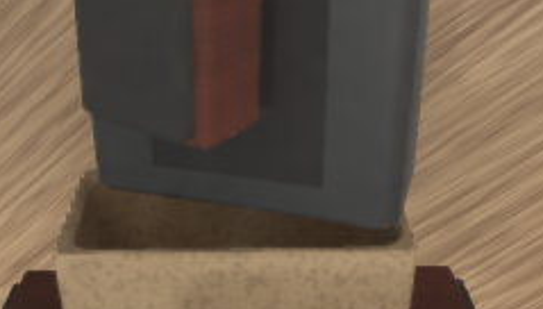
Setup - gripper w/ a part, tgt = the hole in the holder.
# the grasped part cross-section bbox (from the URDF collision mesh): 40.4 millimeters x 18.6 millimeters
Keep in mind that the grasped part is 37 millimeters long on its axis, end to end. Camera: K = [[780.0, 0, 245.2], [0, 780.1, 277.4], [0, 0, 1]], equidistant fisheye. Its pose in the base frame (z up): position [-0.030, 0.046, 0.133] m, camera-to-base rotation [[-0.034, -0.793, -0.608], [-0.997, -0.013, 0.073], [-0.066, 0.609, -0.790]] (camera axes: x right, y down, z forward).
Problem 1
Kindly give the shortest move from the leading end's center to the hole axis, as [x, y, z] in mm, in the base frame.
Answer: [0.2, 2.9, 2.2]

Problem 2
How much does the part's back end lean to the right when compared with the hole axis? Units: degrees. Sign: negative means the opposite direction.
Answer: 0

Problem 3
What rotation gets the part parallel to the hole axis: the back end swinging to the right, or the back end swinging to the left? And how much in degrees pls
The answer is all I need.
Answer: 0°

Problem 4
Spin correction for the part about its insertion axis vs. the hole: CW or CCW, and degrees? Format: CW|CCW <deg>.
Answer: CCW 18

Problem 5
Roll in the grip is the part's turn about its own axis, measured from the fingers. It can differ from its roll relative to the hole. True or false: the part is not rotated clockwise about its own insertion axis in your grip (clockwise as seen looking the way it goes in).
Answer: True

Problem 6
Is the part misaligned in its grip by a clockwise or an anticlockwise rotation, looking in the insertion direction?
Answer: Anticlockwise

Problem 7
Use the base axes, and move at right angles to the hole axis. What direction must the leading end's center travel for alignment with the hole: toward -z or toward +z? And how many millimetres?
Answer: 2.2 mm +z

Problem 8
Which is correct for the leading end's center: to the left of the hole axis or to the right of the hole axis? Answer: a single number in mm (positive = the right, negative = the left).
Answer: 3.0

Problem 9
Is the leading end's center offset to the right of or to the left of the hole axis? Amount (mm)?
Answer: 3.0 mm right

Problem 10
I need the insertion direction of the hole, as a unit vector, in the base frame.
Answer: [-1.00, 0.02, 0.05]

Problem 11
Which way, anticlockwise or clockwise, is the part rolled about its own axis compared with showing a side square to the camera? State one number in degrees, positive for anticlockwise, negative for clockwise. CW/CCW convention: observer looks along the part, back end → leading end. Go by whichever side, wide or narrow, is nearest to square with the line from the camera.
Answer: -17
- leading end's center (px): [257, 178]
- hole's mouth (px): [235, 205]
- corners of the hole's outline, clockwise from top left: [93, 174], [378, 170], [402, 243], [68, 247]
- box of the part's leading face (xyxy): [103, 138, 406, 230]
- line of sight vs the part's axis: 62°
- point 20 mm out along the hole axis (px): [232, 63]
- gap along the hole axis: 2.9 mm
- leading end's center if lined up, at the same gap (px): [234, 185]
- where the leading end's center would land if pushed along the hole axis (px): [257, 197]
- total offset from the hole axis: 3.6 mm
